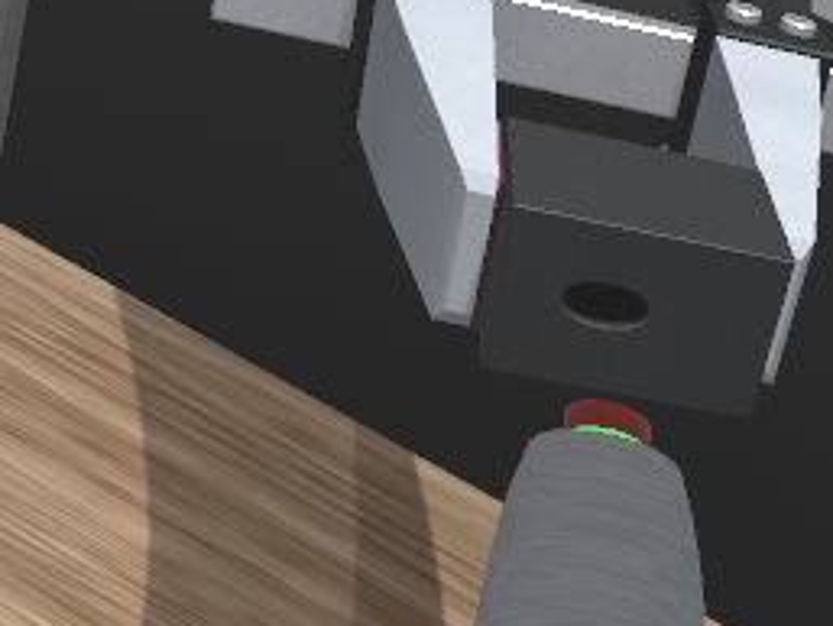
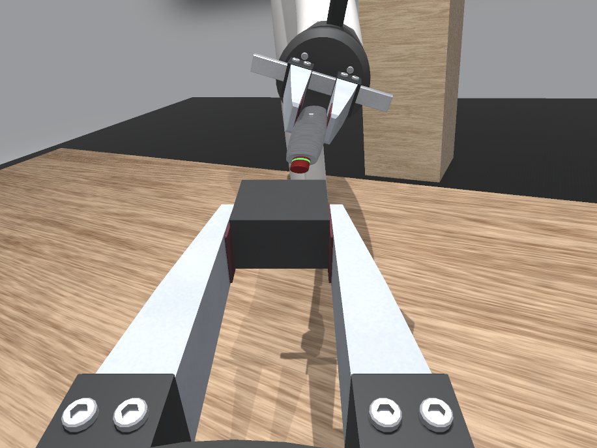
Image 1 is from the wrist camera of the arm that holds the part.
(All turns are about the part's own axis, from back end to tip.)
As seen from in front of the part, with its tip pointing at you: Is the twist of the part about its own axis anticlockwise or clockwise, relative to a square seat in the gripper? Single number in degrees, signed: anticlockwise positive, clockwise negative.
+15.3
